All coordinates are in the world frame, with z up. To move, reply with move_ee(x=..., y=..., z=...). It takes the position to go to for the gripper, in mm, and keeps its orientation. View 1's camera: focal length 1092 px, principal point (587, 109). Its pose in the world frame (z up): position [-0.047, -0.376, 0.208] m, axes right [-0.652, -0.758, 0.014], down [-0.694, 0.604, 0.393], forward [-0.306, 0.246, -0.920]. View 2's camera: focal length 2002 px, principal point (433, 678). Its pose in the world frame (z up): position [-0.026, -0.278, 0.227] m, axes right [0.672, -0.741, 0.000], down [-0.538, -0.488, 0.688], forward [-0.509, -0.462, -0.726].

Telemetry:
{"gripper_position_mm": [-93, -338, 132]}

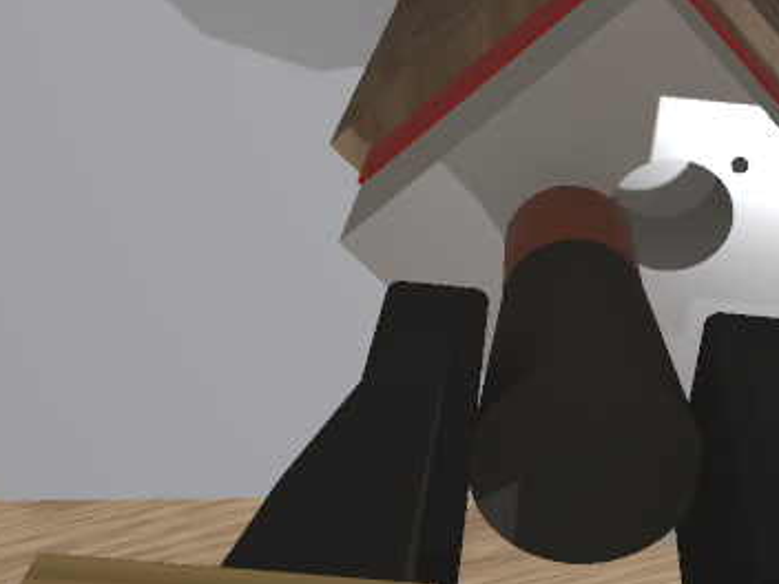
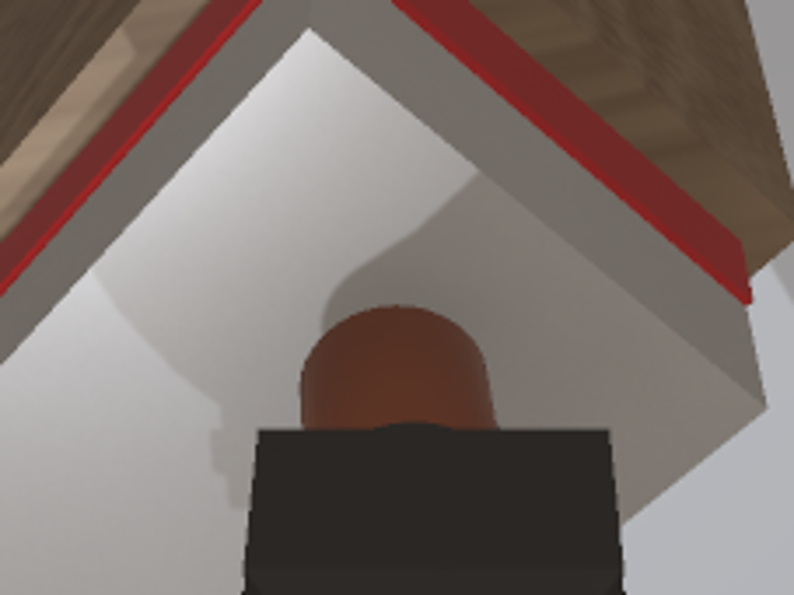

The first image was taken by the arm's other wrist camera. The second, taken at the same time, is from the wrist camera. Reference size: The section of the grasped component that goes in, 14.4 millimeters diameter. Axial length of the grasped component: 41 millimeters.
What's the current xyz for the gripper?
[-93, -338, 132]
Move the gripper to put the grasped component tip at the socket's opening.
move_ee(x=-100, y=-348, z=128)
